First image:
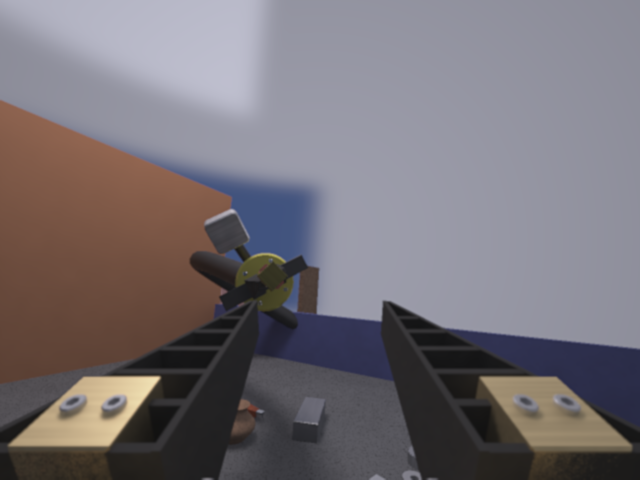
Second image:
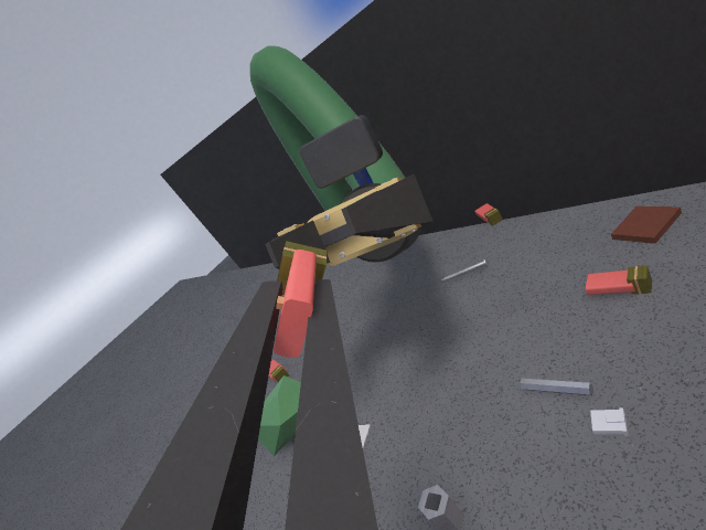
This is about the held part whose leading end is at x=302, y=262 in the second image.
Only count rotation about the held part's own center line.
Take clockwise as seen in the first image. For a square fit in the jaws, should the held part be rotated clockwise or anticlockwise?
Clockwise
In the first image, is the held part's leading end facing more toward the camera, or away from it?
Toward
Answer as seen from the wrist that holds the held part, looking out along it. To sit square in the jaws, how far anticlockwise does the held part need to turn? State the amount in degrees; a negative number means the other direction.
16
